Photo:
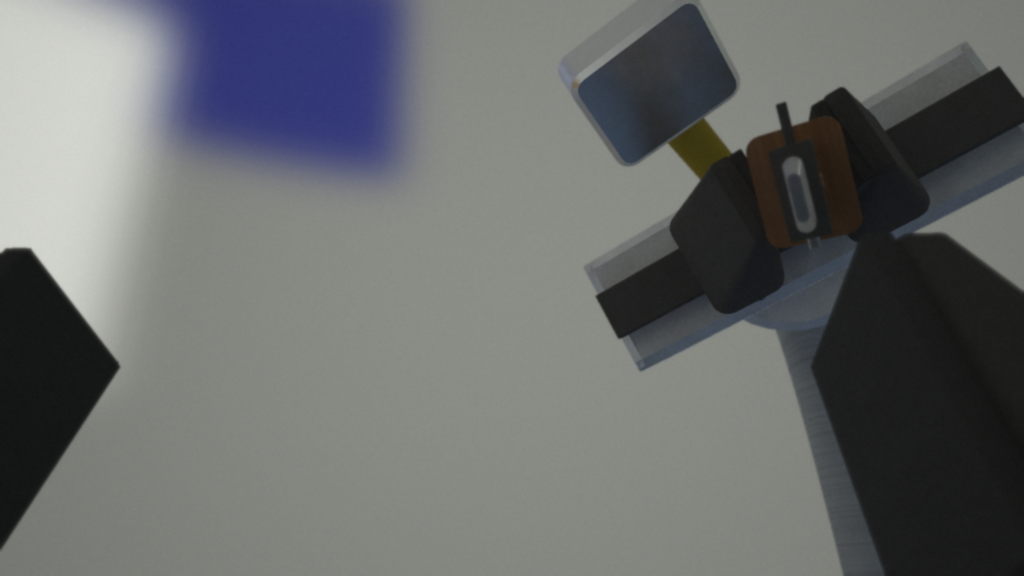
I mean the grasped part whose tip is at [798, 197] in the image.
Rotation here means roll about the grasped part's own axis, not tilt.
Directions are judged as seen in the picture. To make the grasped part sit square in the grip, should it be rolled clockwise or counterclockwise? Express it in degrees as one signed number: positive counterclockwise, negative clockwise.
+16.0
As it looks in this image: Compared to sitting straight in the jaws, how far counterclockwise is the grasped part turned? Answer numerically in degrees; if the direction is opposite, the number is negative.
-16.0
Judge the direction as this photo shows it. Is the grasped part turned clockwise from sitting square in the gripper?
yes
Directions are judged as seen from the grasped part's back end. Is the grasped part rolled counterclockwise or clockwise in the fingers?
counterclockwise
